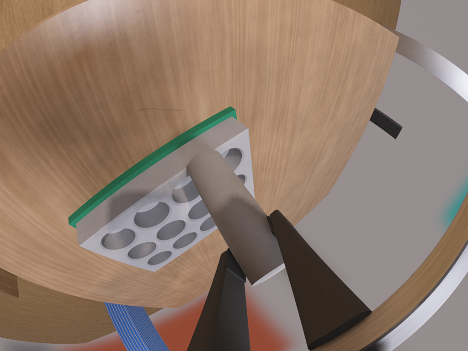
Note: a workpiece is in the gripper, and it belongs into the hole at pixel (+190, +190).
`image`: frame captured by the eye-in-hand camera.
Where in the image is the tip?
[205, 165]

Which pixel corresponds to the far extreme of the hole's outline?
[197, 198]

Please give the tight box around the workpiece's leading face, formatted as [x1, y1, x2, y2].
[187, 149, 222, 179]

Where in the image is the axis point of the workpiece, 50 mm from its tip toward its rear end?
[240, 219]

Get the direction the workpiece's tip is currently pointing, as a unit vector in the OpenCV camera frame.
[-0.48, -0.64, 0.60]

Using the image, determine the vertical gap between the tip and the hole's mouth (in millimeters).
7.0 mm

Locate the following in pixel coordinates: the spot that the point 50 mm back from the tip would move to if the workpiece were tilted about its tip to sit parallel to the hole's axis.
[250, 215]

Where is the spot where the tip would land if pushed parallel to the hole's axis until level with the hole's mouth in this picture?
[200, 159]

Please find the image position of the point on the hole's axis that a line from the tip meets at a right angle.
[194, 196]

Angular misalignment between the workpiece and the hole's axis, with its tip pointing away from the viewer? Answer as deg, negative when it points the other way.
+5

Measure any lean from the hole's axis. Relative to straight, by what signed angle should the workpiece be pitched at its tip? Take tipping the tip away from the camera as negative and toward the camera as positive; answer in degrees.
+5°

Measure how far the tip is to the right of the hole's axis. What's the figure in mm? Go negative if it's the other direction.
+21.0

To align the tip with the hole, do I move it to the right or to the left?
Left

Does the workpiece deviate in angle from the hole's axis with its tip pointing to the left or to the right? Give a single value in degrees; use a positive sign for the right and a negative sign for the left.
+7

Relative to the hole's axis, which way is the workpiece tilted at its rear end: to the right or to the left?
Left

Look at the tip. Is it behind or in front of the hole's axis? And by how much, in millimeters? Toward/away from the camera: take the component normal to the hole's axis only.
In front, 23.1 mm
